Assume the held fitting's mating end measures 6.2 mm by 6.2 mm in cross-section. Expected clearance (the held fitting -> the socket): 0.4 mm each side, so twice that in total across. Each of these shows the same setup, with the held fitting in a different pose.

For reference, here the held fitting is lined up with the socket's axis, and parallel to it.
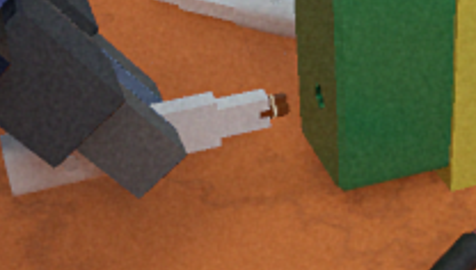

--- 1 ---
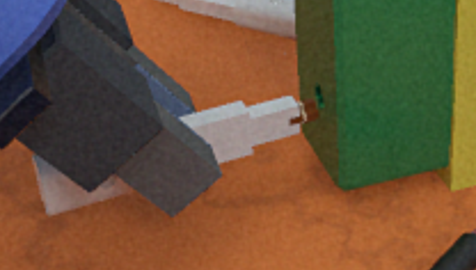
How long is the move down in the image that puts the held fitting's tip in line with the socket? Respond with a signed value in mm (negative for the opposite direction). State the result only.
-3.1
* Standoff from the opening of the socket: 2.3 mm

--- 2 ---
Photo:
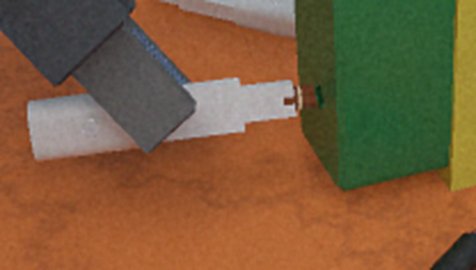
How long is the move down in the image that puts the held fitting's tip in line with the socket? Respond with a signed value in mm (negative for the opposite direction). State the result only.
0.6
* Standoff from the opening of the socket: 2.0 mm

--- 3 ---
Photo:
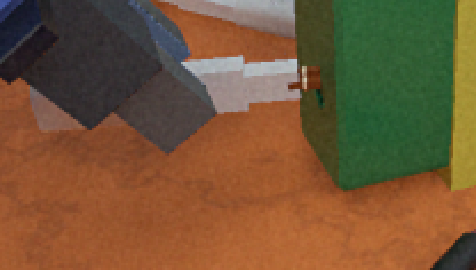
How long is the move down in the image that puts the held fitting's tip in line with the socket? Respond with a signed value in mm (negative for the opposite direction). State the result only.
5.1
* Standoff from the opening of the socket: 1.8 mm

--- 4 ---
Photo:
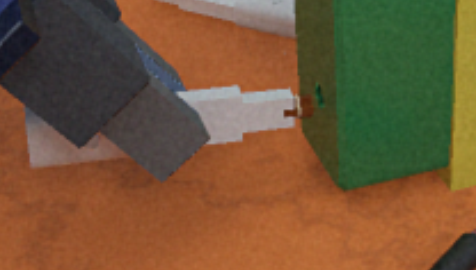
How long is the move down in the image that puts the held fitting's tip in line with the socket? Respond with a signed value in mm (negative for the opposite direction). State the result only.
-2.0
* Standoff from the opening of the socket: 2.9 mm

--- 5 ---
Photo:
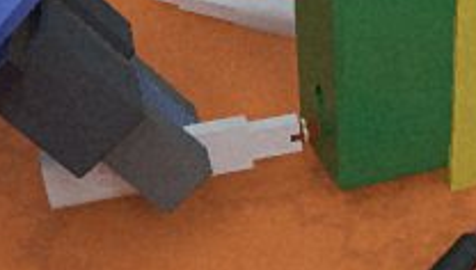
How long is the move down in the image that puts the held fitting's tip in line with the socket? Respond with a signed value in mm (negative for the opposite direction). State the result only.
-8.7
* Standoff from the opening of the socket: 0.5 mm

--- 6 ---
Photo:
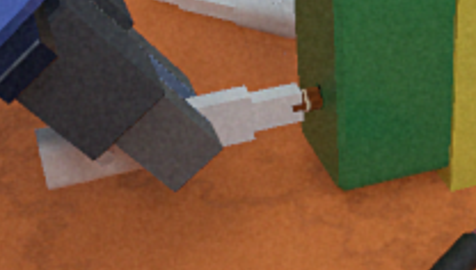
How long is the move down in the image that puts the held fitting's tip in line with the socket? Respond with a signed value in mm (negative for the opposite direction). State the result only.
-0.2
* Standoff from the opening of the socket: 0.2 mm

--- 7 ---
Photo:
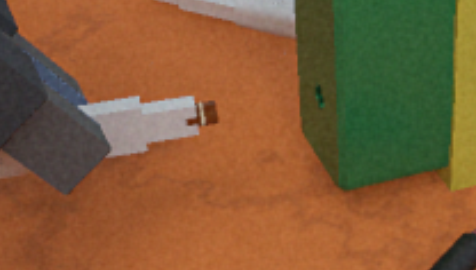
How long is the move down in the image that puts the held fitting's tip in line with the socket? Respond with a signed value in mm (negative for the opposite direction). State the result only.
1.8
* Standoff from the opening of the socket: 29.6 mm
